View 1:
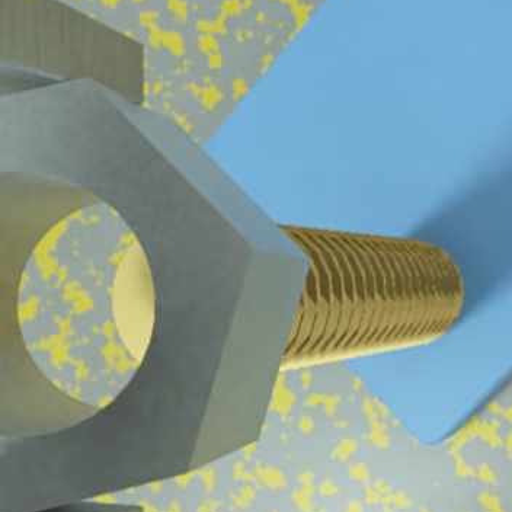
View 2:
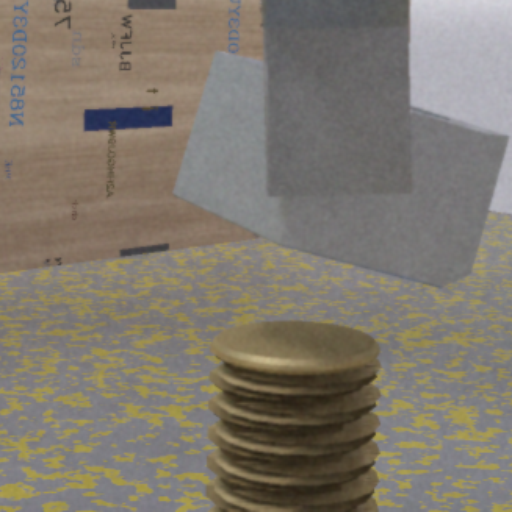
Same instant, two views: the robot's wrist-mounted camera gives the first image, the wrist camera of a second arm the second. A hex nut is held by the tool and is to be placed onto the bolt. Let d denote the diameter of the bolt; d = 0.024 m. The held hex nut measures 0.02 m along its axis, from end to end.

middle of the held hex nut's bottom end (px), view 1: (126, 305)
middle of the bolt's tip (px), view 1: (181, 300)
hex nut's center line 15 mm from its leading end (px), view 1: (52, 304)
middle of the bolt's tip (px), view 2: (296, 339)
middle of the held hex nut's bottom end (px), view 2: (324, 236)
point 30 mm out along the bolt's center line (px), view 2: (301, 120)
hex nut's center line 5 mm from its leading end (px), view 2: (334, 201)
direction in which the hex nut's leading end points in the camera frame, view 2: [-0.28, 0.95, -0.08]
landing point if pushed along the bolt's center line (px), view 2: (322, 340)
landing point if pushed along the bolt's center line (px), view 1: (204, 301)
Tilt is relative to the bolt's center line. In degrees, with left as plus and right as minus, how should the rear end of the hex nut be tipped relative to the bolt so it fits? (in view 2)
+15°
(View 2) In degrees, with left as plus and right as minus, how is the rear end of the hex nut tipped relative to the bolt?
-15°
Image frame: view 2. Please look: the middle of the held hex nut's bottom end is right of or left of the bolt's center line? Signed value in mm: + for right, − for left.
3.6
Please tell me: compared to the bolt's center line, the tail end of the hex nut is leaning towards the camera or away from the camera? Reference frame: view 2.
away
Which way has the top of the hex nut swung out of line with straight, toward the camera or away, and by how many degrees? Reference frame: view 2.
Away from the camera, 2°
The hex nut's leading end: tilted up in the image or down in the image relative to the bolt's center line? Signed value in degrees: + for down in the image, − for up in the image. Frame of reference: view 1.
1
